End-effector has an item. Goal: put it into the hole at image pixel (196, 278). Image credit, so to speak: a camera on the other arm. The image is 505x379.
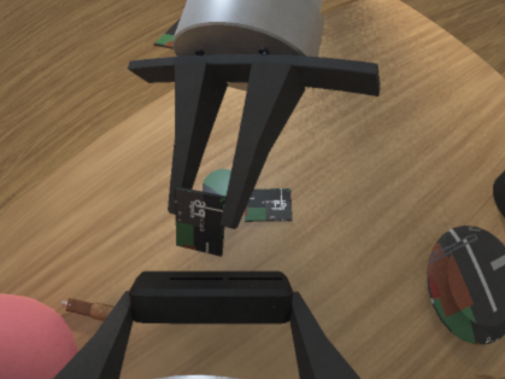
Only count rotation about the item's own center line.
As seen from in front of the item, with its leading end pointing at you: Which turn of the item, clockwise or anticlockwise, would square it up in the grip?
anticlockwise
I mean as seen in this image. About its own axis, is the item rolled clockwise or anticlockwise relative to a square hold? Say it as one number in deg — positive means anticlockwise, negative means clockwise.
+11
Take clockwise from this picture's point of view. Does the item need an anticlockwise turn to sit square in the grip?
no
